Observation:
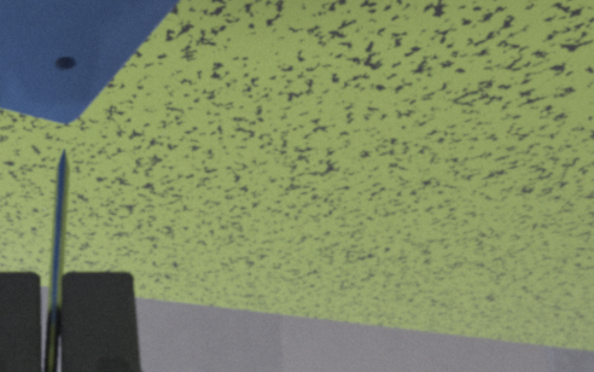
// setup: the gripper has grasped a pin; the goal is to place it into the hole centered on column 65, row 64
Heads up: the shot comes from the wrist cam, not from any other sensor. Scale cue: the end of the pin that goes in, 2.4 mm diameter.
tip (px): (64, 148)
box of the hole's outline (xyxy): [55, 57, 75, 70]
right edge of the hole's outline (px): (75, 64)
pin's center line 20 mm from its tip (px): (57, 256)
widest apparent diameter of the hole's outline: 20 px
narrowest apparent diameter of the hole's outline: 13 px
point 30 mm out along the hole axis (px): (65, 238)
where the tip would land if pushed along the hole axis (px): (64, 104)
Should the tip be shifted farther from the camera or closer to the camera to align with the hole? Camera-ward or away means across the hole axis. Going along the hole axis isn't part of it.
closer
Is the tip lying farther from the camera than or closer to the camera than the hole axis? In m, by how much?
0.0112 m farther
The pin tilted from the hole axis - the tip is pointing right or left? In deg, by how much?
3 degrees right
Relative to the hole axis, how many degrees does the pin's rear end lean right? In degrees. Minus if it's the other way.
-3
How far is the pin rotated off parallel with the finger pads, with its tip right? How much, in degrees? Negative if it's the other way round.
4
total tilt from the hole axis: 3 degrees
